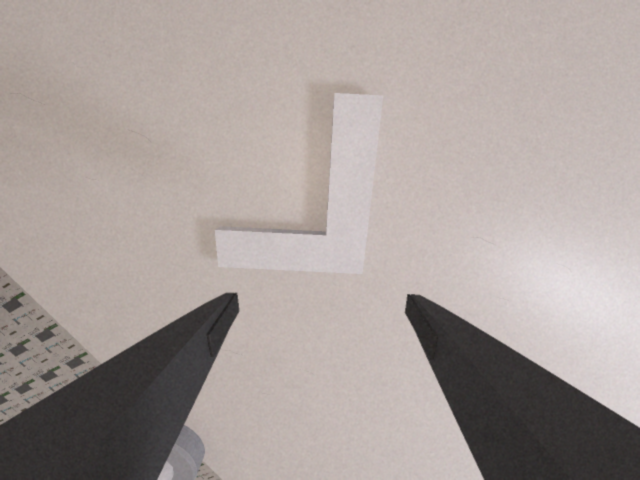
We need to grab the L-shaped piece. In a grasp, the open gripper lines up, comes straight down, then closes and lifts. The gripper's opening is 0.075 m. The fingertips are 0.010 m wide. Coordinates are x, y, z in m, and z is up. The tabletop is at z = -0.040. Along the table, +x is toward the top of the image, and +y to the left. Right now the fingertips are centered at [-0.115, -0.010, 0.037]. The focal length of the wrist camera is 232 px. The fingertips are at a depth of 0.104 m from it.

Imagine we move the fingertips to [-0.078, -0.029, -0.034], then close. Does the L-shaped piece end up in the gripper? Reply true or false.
true

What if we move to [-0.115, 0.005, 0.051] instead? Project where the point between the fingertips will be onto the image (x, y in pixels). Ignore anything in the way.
[284, 321]

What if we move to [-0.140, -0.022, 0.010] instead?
[342, 312]

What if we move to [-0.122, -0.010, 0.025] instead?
[321, 299]

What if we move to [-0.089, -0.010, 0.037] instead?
[322, 248]

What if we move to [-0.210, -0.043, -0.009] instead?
[364, 375]

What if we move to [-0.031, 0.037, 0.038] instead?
[182, 83]

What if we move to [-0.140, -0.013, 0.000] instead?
[326, 302]

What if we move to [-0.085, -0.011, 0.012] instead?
[323, 222]
